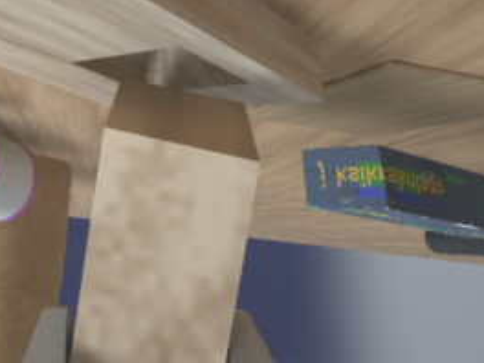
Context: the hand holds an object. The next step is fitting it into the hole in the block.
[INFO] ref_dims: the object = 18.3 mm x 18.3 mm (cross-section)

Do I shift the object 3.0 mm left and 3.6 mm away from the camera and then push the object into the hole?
Not yet. Tilt the object's back end 8° right and 34° toward the camera, pivoting on its leading end. Roll it 35° counterclockwise, as seen from its back end. Then make that move, and slide it straight in.

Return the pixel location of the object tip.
(180,114)

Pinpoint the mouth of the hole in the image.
(160,72)

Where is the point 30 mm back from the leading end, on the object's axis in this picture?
(148,319)

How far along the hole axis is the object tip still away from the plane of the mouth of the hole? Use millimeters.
6.3 mm

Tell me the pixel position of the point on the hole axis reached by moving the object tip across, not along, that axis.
(159,117)

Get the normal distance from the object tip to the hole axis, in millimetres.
4.6 mm
